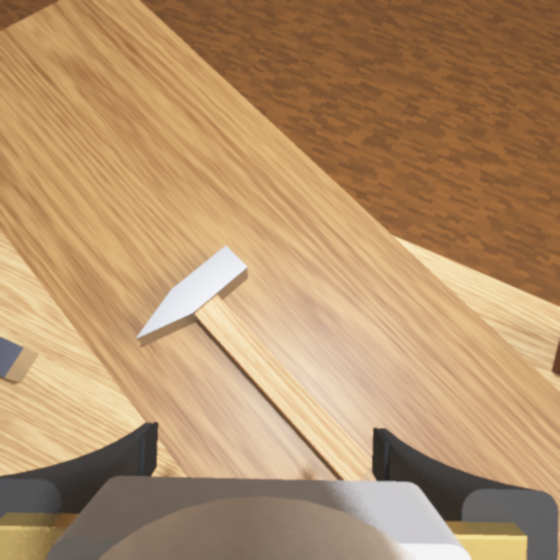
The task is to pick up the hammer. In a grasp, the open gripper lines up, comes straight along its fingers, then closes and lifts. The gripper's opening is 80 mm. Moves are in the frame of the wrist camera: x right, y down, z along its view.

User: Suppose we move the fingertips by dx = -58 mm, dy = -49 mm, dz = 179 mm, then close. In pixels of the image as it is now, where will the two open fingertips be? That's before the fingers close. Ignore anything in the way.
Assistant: (147, 295) and (250, 299)

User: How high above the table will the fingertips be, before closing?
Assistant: 11 mm

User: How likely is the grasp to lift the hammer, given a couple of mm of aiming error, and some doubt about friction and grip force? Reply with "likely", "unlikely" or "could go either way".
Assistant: could go either way
